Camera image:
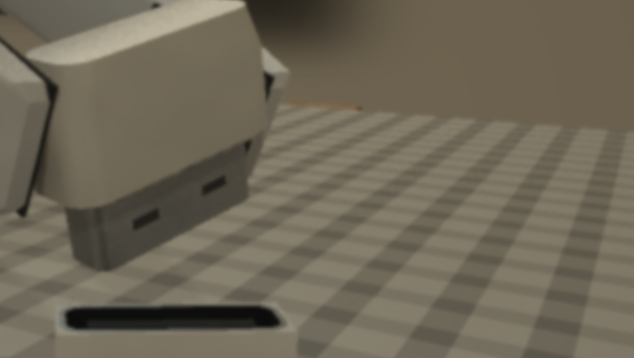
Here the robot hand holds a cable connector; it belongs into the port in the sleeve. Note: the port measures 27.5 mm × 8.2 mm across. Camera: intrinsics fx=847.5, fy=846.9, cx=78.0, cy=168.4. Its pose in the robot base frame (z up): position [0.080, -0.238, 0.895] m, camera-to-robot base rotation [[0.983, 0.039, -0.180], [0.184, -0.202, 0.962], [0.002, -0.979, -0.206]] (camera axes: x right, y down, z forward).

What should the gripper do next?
Tilt the cable connector's tail end 7° to the right and 12° away from the viewer, pivoting on its leading end. Turn it 34° clockwise, as seen from its tail end. Move the cable connector 1.1 mm to the right and 5.3 mm toward the viewer. Then slide it straight in.
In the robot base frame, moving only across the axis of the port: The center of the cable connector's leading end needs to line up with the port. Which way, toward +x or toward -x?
+x
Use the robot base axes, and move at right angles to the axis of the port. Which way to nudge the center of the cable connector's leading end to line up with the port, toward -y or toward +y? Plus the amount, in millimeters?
5.2 mm -y
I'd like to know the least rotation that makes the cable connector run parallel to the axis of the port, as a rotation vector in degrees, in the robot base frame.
[-13, 7, 0]
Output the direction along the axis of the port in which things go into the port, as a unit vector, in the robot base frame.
[0.00, -0.01, -1.00]
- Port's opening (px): [171, 317]
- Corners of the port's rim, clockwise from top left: [64, 307], [268, 305], [285, 328], [65, 330]
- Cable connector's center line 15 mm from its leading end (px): [150, 120]
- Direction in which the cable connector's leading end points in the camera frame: [0.15, 0.91, 0.38]
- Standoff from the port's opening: 10.8 mm
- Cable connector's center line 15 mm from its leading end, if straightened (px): [166, 113]
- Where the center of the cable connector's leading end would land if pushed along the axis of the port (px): [162, 303]
